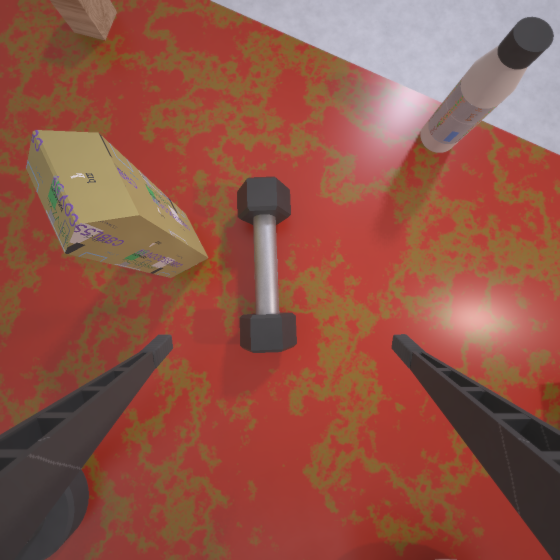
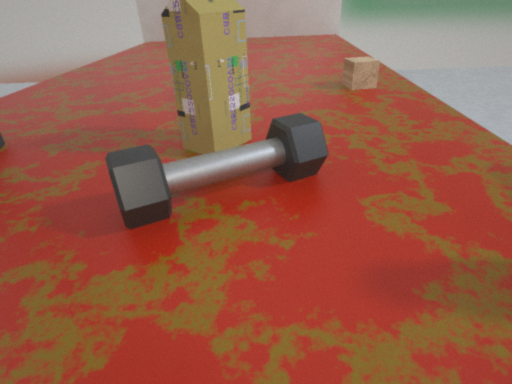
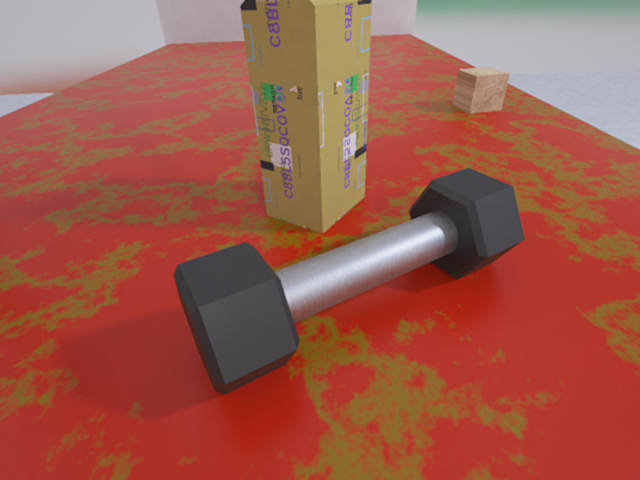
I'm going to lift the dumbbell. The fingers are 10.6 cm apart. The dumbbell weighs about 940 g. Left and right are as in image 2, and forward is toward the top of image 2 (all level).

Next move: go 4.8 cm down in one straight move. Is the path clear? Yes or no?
Yes
